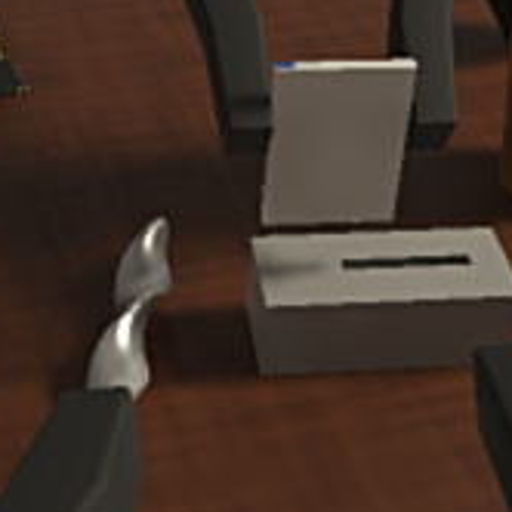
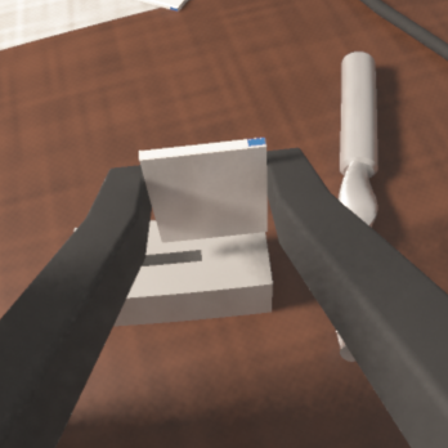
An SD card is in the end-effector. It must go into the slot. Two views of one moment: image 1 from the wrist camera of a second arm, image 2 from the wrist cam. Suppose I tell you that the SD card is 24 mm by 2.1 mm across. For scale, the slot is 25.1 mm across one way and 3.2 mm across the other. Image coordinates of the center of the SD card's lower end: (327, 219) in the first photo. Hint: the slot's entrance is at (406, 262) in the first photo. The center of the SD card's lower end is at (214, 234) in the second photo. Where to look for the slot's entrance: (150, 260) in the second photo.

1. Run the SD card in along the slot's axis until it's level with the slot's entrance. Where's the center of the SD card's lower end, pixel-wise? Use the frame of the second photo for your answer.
(217, 255)
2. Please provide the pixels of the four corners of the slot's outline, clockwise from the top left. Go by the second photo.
(100, 258), (201, 249), (202, 261), (99, 270)
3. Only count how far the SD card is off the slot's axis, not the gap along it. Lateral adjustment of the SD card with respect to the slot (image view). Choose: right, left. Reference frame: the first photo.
Right
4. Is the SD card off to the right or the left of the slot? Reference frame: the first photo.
It's off to the left.
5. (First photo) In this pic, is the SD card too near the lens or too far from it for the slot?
Too near
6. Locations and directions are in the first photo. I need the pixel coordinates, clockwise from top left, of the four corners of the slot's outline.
(339, 259), (468, 254), (472, 264), (343, 269)
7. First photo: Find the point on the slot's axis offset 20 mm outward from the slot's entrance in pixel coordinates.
(421, 174)
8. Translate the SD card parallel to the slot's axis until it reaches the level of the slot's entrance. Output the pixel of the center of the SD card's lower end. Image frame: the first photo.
(322, 264)
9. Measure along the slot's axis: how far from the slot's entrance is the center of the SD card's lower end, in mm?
10.3 mm
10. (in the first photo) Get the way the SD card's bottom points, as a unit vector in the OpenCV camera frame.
[-0.04, 0.78, 0.63]
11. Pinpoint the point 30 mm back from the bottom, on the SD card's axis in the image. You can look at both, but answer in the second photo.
(203, 154)
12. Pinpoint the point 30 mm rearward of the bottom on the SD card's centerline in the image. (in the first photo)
(343, 75)
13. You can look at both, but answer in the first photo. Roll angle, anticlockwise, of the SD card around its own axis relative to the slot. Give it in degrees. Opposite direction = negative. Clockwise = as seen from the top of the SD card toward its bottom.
0
